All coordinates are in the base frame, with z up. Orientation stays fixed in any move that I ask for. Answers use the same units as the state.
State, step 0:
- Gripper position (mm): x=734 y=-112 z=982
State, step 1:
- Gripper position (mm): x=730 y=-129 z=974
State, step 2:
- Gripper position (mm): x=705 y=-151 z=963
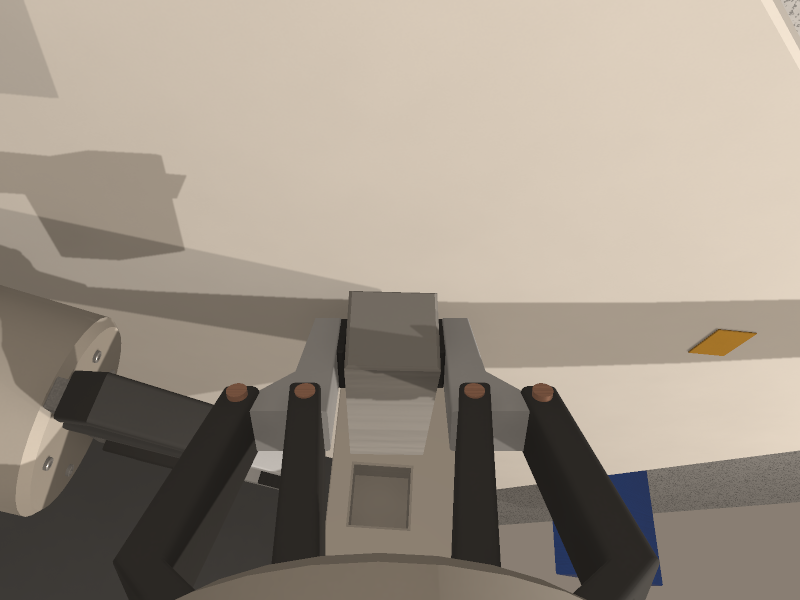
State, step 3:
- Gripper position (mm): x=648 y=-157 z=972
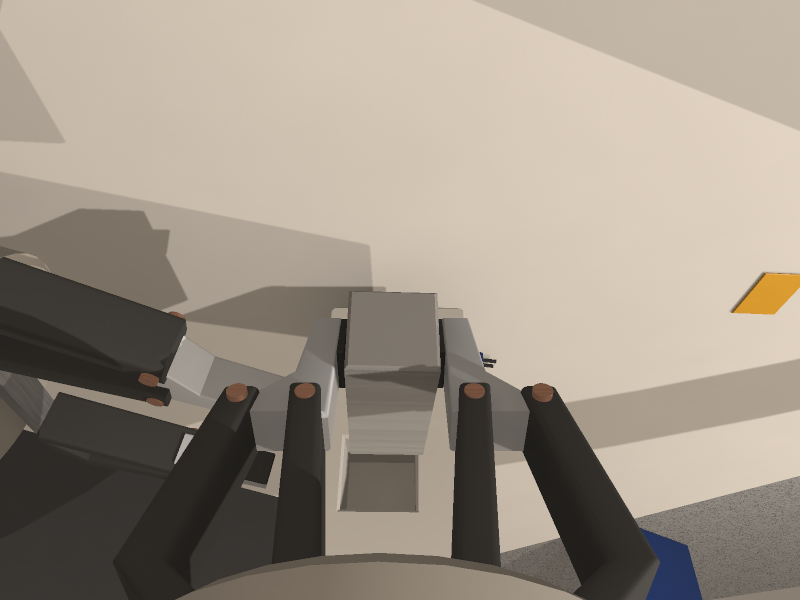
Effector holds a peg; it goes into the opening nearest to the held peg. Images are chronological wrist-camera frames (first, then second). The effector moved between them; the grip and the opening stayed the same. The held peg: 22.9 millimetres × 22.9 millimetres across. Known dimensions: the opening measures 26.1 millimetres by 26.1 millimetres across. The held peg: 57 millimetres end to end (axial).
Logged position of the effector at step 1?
x=730 y=-129 z=974
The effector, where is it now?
x=648 y=-157 z=972
